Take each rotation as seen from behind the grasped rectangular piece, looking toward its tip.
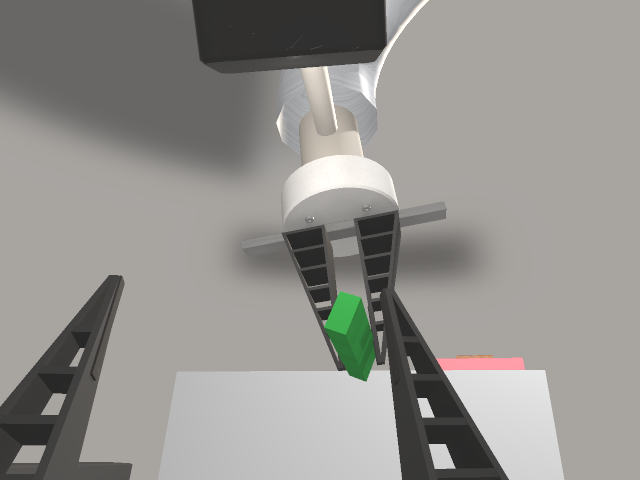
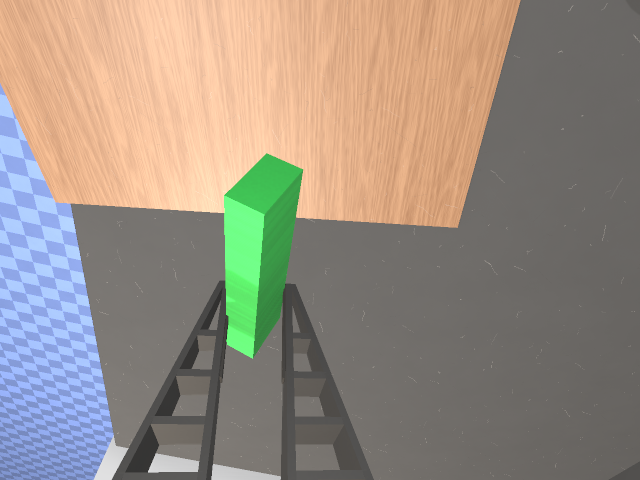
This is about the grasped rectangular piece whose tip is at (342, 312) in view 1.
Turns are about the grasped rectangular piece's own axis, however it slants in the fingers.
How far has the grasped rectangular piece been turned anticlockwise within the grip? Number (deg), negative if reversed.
29
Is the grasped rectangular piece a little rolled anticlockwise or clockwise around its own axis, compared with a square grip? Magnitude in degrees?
Anticlockwise, 29°
